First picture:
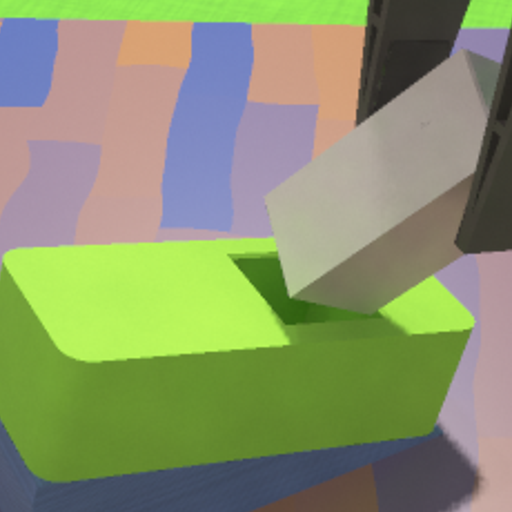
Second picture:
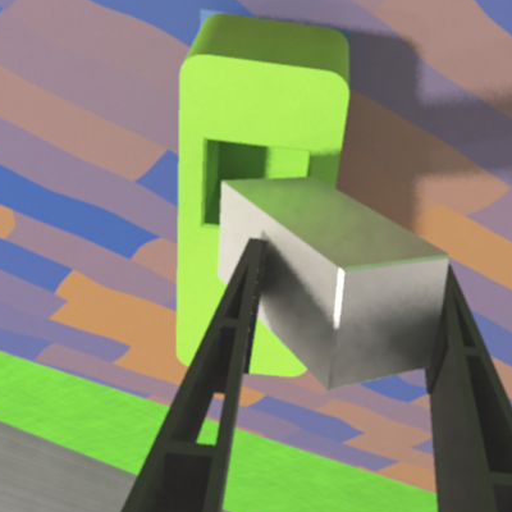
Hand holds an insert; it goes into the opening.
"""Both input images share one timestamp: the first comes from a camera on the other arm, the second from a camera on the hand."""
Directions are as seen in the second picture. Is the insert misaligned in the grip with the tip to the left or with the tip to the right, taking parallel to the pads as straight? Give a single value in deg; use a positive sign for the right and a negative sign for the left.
-27

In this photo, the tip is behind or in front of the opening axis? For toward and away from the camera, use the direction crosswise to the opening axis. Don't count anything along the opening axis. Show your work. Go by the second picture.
The second picture: tip at [265, 224], opening at [255, 190]
The first picture: tip at [315, 257], opening at [308, 285]
Let g be the gap along the axis, d the offset away from the second picture's camera, and s the offset to the right in the second picture
s ≈ 4.0 mm
In the second picture it looks 7.9 mm out along the axis: 0.53 g + 0.85 d - 0.02 s = 7.9
In the first picture it looks 6.1 mm out along the axis: 0.87 g - 0.28 d - 0.4 s = 6.1
Solving: g = 9.9 mm, d = 3.2 mm
=> behind

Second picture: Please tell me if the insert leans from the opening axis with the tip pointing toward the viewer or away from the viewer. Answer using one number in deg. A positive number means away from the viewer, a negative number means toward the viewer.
19

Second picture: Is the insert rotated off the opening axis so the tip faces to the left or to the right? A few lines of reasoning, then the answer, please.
Tip at [265, 224]
50 mm back along its center line: [369, 304]
If it were straight, that would be at [241, 370]
The difference has a component of 113.5 px to the right
At about 5.13 px/mm, that's 113.5 / 5.13 = 22.1 mm
Its tail end leans asin(22.1 / 50) = 26° that way, so its tip points to the left
=> left

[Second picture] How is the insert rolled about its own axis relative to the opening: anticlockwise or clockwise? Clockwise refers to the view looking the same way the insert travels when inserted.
clockwise

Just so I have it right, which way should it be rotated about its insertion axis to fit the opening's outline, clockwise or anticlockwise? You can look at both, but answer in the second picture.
Anticlockwise

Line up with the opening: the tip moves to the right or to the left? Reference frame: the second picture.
left

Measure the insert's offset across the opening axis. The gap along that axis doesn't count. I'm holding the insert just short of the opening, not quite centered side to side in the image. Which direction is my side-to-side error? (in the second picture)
Rightward.
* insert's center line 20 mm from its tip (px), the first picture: [381, 211]
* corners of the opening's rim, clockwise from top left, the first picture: [231, 255], [327, 251], [386, 315], [287, 322]
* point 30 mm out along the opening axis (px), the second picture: [241, 260]
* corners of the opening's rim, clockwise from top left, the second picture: [206, 140], [310, 153], [300, 236], [203, 225]
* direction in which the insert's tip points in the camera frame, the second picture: [-0.52, -0.31, 0.80]
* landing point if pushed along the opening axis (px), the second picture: [268, 203]
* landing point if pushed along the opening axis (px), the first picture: [303, 295]

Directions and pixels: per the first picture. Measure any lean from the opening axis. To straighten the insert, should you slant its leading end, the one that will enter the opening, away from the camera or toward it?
toward
